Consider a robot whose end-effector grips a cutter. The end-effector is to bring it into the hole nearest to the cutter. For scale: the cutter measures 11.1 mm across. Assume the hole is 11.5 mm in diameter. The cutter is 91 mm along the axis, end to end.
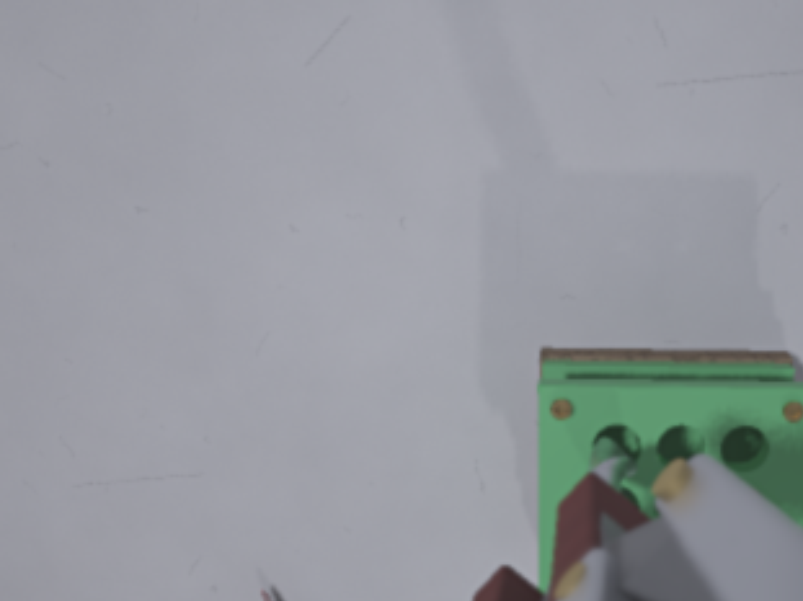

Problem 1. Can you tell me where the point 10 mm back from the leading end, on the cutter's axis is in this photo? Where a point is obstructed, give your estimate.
(612, 469)
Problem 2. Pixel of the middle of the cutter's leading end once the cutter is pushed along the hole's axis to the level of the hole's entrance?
(614, 452)
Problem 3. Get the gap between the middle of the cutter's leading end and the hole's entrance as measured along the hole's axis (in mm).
3.4
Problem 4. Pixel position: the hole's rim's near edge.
(614, 424)
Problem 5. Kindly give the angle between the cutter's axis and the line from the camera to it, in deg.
16
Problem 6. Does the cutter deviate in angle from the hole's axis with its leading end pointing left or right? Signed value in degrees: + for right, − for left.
5
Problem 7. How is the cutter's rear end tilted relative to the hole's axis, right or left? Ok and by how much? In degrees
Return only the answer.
5° left
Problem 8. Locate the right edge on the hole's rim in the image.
(641, 445)
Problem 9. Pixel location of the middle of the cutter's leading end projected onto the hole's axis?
(617, 452)
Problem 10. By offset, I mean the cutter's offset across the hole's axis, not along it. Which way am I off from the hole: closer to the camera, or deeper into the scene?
Deeper into the scene.
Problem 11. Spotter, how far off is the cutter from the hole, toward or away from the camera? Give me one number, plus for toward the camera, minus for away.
-1.1 mm
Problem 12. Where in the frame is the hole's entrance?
(616, 447)
